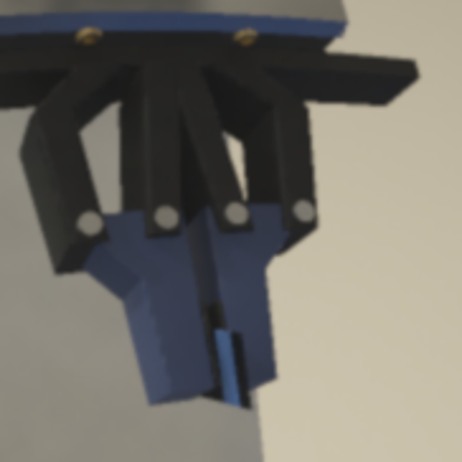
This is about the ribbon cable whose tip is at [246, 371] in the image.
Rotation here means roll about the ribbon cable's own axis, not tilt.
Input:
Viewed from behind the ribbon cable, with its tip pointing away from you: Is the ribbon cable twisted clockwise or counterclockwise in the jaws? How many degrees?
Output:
4.5 degrees clockwise
